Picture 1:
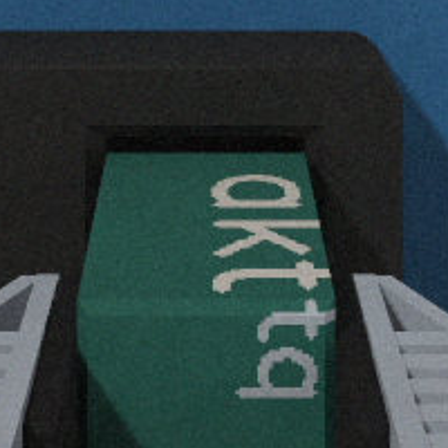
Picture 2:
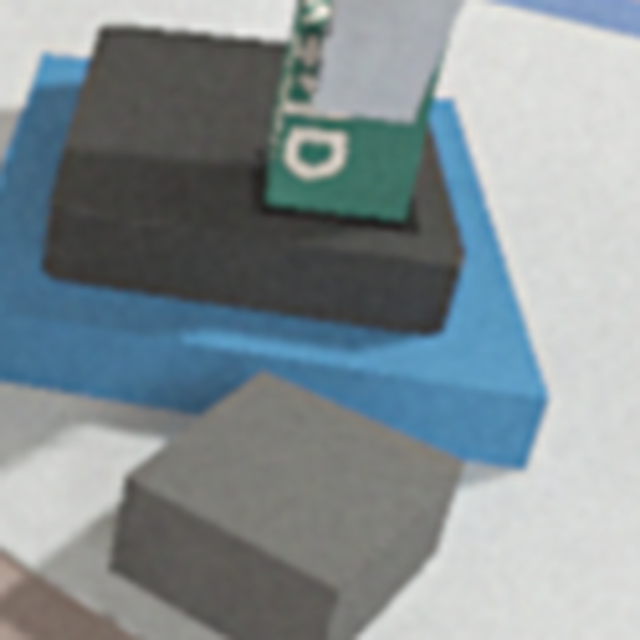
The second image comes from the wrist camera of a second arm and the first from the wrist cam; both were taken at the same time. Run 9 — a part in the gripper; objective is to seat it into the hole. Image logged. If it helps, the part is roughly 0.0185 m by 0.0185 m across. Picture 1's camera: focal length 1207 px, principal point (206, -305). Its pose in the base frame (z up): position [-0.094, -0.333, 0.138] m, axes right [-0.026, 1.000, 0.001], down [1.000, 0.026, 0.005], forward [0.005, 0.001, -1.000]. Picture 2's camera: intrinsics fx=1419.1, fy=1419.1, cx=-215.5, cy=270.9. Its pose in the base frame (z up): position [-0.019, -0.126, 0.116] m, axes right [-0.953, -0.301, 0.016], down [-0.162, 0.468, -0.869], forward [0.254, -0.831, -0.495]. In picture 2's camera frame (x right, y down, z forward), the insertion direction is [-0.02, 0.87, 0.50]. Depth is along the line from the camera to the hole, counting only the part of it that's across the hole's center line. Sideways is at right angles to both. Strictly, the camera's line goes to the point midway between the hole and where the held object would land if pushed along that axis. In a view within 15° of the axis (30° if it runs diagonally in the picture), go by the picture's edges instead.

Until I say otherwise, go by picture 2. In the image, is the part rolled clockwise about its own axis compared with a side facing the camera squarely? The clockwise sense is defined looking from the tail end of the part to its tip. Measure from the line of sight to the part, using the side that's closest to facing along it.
no
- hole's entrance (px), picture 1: (205, 245)
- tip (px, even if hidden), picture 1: (205, 247)
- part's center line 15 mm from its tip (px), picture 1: (205, 333)
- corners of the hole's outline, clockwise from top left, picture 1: (103, 143), (307, 143), (307, 347), (103, 347)
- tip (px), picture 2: (331, 188)
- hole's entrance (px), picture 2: (331, 189)
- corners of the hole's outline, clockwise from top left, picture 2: (263, 154), (395, 171), (407, 228), (264, 208)
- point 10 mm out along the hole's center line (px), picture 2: (345, 127)
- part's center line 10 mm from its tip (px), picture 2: (344, 126)
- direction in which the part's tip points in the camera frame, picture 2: [-0.01, 0.87, 0.49]
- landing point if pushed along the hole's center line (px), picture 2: (330, 189)
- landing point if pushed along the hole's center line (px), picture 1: (205, 246)
